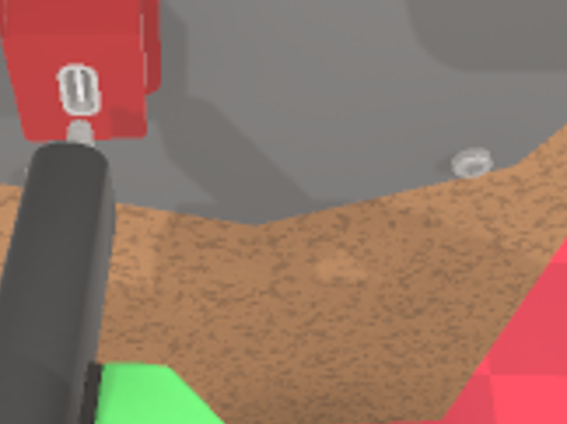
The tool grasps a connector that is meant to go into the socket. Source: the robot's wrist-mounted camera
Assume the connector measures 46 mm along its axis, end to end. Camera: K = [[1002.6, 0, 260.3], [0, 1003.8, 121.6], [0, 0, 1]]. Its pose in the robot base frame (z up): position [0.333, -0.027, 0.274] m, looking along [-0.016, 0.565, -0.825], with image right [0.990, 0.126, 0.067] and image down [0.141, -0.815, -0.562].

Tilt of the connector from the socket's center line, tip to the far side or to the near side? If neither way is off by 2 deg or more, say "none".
Far side
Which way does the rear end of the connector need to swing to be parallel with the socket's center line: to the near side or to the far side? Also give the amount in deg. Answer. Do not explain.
14 deg to the far side
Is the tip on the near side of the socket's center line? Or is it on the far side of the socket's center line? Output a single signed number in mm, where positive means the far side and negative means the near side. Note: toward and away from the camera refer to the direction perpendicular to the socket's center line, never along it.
0.2
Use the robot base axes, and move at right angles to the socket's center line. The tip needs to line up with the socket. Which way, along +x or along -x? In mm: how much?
0.6 mm -x
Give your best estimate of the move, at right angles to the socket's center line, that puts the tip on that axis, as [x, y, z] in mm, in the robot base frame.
[-0.6, -0.1, 0.3]
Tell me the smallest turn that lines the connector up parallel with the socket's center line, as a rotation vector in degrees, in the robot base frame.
[15, 3, 5]
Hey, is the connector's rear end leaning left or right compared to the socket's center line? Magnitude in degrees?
7 deg left
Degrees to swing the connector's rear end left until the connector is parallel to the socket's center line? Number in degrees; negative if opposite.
-7
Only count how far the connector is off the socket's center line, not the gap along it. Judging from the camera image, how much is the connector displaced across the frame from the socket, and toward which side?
0.6 mm toward the right
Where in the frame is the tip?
(83, 146)
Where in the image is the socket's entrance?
(79, 91)
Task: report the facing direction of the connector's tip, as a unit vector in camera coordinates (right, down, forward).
[0.00, -0.66, 0.76]
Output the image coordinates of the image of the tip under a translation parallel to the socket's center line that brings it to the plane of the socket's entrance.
(85, 92)
